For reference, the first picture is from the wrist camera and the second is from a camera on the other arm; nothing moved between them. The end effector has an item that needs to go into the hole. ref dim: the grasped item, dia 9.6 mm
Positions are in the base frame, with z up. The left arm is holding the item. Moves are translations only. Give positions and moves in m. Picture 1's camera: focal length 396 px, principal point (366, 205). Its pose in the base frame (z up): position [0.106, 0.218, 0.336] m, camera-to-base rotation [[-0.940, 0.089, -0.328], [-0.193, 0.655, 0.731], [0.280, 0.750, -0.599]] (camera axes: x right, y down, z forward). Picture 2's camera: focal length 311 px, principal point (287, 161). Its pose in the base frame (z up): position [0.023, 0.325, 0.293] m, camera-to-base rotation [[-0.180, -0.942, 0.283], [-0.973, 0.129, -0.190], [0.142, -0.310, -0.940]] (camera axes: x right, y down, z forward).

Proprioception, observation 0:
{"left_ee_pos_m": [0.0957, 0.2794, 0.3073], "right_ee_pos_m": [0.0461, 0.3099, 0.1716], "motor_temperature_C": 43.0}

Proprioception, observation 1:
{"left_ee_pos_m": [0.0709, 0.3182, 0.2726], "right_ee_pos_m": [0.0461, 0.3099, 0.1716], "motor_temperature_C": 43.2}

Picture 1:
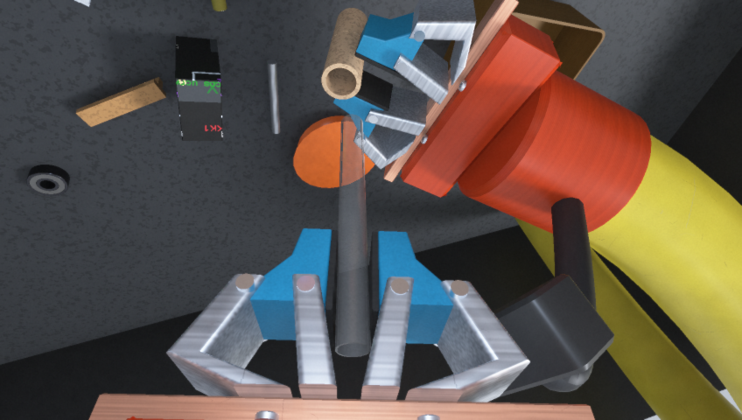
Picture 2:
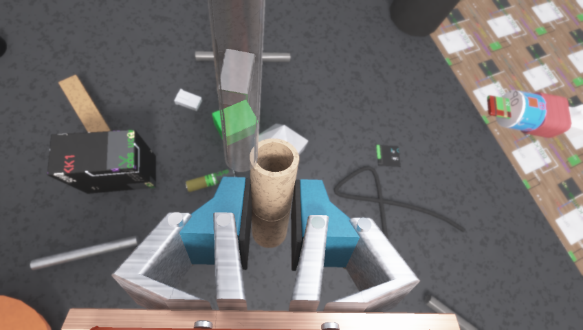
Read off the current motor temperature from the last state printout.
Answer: 43.2 C
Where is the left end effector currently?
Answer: [0.0709, 0.3182, 0.2726]
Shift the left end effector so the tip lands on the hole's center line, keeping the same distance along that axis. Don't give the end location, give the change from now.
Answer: [0.0072, -0.0120, -0.0027]
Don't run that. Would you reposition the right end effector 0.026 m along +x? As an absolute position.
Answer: [0.0721, 0.3099, 0.1716]
